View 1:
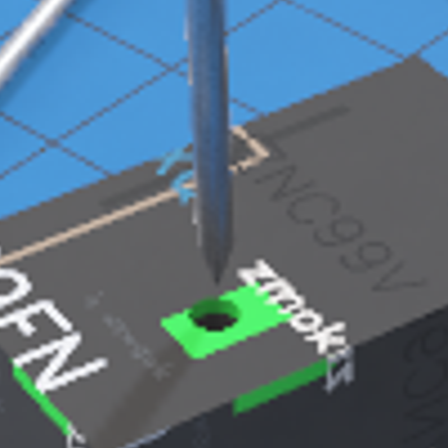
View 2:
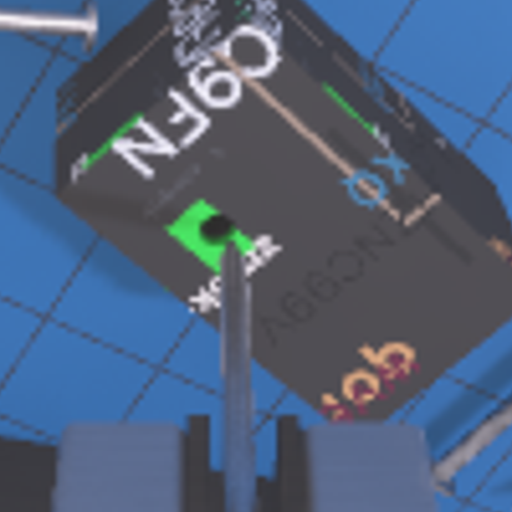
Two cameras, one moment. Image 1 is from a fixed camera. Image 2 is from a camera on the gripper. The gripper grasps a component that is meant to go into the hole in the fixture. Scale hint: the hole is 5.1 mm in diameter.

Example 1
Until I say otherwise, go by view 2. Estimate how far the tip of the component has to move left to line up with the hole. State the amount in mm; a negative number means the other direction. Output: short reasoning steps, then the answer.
Leading end at (231,239), hole at (216,230)
Gap along the axis ≈ 2.5 mm
Pushed straight in, it lands at (229,229)
Its miss has a component of 12.9 px right
Scale that way ≈ 7.34 px/mm
Offset = 12.9 / 7.34 = 1.8 mm
So: +1.8
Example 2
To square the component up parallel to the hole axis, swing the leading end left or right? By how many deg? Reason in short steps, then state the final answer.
Leading end at (231,239)
50 mm back along its center line: (239,473)
If it were straight, that would be at (269,472)
The difference has a component of 29.8 px left
At about 9.05 px/mm, that's 29.8 / 9.05 = 3.3 mm
Its rear end leans asin(3.3 / 50) = 4° that way, so its leading end points right
So: left, 4°
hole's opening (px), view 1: (214,314)
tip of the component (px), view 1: (217,282)
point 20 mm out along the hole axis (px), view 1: (210,148)
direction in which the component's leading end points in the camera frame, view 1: [0.01, 0.74, 0.67]
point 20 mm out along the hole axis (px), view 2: (229,311)
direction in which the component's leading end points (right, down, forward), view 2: [0.01, -0.45, 0.89]
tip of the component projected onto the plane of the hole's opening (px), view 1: (217,302)
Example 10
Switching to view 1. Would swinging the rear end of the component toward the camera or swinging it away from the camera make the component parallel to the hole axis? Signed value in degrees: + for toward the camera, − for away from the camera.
-4
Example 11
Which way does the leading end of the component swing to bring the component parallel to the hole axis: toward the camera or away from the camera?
toward
